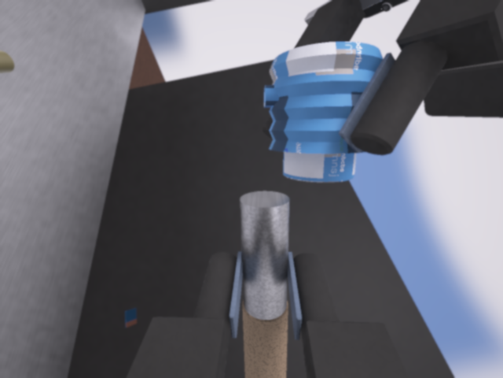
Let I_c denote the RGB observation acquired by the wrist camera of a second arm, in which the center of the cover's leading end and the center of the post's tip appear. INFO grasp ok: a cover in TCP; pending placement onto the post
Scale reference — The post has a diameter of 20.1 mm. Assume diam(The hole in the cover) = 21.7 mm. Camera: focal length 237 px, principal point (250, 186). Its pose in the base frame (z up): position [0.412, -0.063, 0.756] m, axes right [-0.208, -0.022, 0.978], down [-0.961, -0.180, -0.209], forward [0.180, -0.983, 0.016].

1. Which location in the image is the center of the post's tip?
(264, 198)
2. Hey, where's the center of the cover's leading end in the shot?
(317, 174)
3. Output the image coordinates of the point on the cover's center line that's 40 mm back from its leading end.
(323, 74)
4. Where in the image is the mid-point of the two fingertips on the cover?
(307, 139)
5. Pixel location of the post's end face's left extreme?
(240, 197)
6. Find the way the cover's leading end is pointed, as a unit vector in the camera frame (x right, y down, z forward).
[0.01, 0.97, 0.24]
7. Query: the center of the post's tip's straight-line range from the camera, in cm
9.7 cm
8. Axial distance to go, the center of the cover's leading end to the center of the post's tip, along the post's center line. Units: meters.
0.007 m
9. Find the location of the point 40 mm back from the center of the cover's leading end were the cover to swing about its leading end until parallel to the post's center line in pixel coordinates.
(323, 73)
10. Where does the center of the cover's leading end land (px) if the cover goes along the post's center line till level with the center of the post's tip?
(316, 191)
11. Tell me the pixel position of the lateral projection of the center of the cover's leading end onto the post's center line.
(264, 181)
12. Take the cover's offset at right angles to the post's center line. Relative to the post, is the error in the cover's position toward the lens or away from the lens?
Away from the lens
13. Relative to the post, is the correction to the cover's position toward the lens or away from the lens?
Toward the lens
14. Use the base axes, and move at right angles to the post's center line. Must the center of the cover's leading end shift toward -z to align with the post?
Yes
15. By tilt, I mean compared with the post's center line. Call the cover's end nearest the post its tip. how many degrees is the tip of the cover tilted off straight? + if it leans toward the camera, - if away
+3°
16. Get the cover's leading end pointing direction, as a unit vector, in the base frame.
[-0.89, -0.41, -0.19]
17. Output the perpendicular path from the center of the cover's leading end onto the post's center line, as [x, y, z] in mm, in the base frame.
[0.7, 7.7, -23.5]
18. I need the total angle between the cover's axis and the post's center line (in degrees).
3°
